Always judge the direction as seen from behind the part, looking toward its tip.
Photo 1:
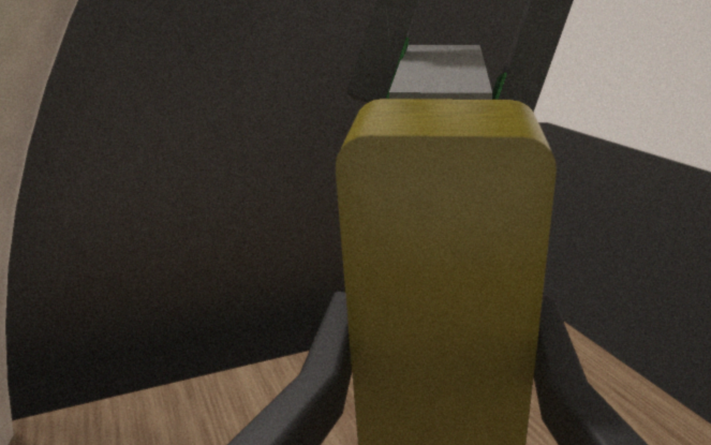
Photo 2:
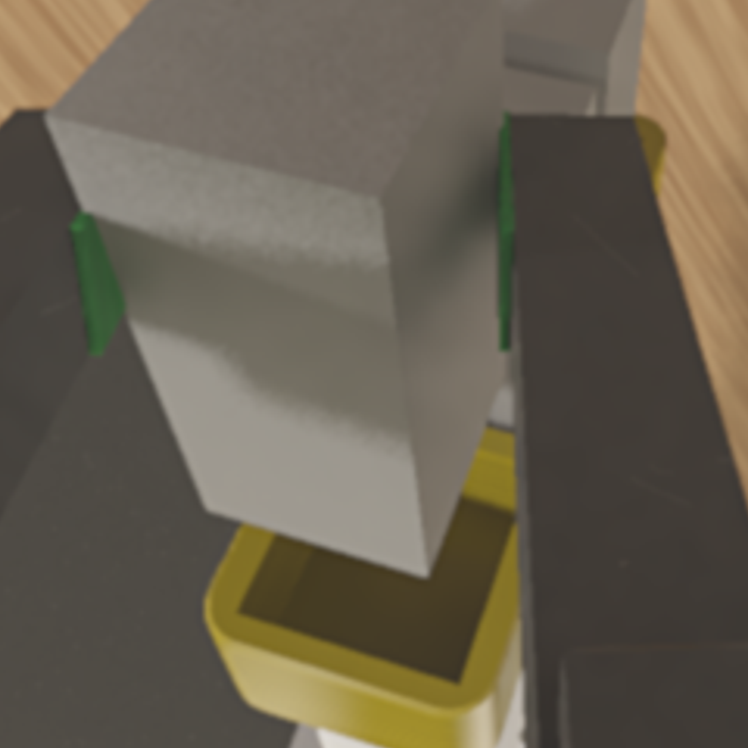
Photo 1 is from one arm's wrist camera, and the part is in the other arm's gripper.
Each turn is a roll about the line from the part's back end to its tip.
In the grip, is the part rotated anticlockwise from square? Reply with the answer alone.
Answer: no
